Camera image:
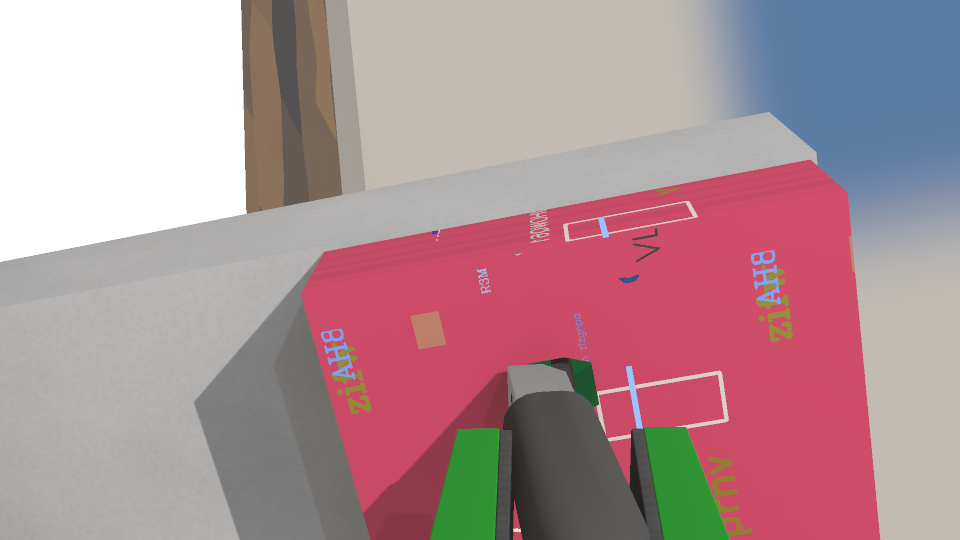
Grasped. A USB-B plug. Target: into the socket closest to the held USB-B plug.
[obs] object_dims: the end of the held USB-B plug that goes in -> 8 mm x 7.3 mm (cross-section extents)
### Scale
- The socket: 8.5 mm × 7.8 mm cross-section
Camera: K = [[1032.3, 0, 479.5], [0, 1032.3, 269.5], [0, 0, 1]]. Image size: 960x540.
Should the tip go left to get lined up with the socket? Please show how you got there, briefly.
Tip at (536, 393), socket at (564, 388)
Gap along the axis ≈ 0.7 mm
Pushed straight in, it lands at (536, 391)
Its miss has a component of 27.8 px left
Scale that way ≈ 7.98 px/mm
Offset = 27.8 / 7.98 = 3.5 mm
Answer: No
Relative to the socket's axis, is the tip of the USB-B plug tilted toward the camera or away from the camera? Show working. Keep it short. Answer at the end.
If it were straight, the USB-B plug would be seen about 27° from end-on
It's seen about 23° from end-on
Its back end leans 27 - 23 = 4° toward the camera, so its tip points away from the camera
Answer: Away
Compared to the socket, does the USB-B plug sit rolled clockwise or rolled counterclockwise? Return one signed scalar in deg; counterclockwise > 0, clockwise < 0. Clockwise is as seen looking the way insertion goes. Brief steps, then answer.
Across its tip, its midline runs from (507, 395) to (565, 391)
Matched to the socket, that would run from (508, 400) to (565, 387)
So it's rolled about 10° clockwise
Answer: -10
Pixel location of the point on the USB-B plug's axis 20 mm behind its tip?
(559, 463)
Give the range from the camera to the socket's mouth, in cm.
13.1 cm
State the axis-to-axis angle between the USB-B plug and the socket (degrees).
8
